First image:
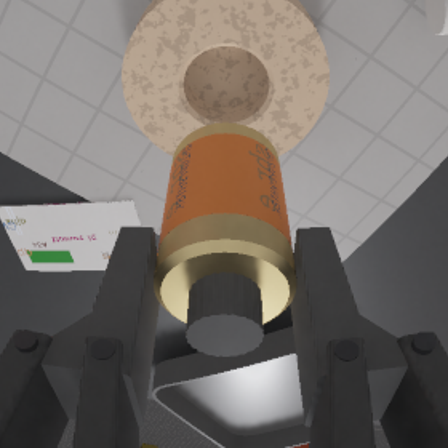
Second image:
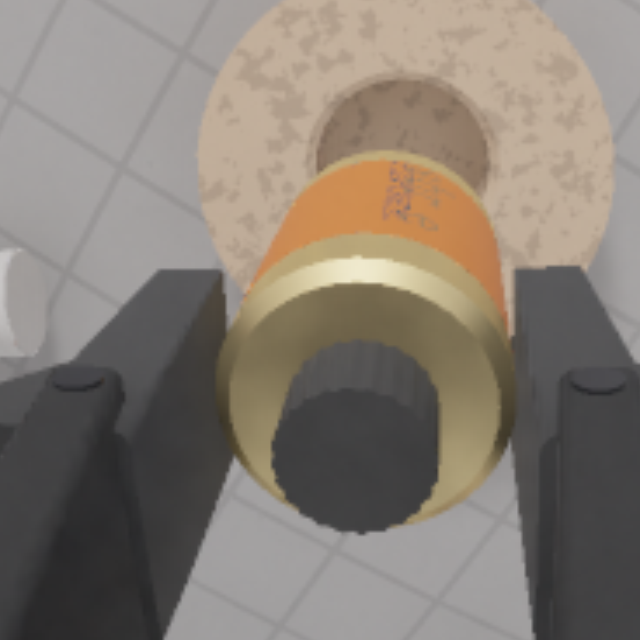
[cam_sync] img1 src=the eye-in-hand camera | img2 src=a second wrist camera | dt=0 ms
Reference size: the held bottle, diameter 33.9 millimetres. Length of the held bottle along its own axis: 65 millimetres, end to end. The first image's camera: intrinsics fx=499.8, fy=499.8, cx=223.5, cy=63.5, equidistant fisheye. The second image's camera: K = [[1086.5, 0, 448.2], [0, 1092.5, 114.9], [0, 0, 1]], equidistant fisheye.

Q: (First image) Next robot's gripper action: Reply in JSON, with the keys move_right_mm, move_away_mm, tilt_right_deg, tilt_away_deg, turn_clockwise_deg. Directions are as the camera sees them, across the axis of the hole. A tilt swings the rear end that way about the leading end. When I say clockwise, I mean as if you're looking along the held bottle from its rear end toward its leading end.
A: {"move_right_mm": 0.2, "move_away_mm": 0.0, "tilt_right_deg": 0, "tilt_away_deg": 0, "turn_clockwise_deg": 0}
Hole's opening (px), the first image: (226, 88)
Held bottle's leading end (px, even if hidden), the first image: (225, 165)
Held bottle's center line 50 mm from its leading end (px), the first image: (225, 284)
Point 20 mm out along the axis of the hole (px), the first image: (226, 112)
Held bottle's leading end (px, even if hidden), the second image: (388, 254)
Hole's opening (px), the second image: (402, 168)
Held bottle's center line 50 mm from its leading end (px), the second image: (365, 396)
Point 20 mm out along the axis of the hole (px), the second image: (397, 194)
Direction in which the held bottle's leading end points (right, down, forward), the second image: [0.00, -0.20, 0.98]
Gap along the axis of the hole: 54.4 mm
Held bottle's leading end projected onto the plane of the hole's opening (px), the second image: (403, 168)
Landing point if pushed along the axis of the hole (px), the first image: (225, 88)

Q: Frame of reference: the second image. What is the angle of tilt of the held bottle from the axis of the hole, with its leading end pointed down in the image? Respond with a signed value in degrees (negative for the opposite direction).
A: 0.0
